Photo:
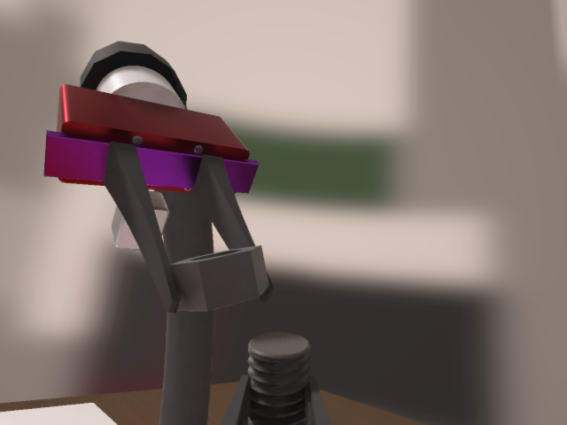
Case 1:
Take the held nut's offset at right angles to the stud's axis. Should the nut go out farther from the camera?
No
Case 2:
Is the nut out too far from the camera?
Yes
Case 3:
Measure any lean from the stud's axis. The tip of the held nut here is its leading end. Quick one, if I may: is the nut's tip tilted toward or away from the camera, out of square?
Toward
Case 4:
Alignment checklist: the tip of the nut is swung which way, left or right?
right
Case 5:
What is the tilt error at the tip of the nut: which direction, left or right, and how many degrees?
Right, 12°
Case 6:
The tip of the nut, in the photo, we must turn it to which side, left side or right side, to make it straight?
left
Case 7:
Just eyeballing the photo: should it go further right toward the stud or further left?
It should go further right.
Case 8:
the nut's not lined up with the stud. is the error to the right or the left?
to the left
